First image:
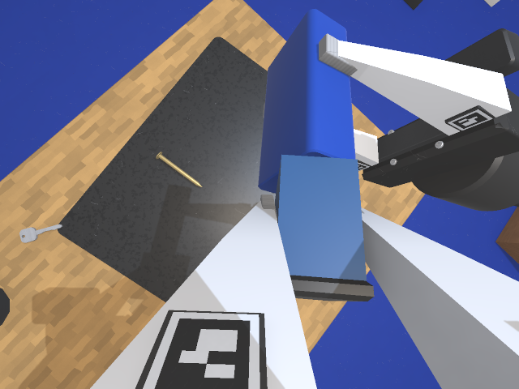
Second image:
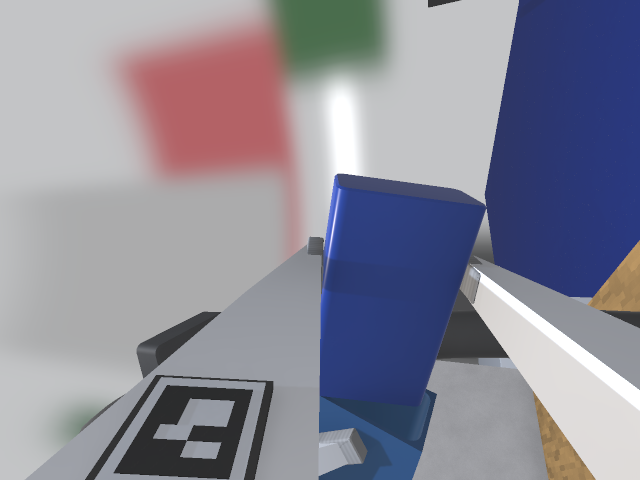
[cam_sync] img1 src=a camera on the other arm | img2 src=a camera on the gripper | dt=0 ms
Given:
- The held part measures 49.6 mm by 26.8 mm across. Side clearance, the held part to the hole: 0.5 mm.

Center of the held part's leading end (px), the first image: (301, 179)
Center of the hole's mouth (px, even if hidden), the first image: (308, 183)
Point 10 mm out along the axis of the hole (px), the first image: (308, 166)
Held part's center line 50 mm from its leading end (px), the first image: (302, 99)
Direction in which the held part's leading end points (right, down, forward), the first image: [-0.07, 0.92, -0.37]
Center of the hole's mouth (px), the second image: (367, 388)
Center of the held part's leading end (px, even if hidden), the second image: (361, 377)
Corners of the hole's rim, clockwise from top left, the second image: (330, 346), (432, 394), (418, 445), (301, 381)
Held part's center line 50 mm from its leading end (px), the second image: (383, 280)
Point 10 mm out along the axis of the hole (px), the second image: (371, 370)
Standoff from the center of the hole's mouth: 0 mm
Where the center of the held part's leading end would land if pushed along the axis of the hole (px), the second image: (361, 377)
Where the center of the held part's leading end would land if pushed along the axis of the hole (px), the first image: (301, 179)
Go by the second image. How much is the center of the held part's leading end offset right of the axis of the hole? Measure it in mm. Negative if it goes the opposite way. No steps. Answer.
-4
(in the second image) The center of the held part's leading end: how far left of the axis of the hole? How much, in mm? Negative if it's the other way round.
+4
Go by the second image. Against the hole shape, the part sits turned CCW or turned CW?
CCW
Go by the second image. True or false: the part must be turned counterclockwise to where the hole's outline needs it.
False
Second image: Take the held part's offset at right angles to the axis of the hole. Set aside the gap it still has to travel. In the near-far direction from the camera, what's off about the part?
It's too far from the camera.
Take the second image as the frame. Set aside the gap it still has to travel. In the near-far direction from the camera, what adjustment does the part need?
Move it nearer the camera.
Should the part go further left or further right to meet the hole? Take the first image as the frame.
right
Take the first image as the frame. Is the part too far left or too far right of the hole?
left
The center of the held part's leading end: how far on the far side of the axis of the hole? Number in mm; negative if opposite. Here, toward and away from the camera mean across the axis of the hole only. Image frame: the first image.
-5
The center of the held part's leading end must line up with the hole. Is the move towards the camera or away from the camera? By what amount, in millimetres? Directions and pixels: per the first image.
Away, 5 mm
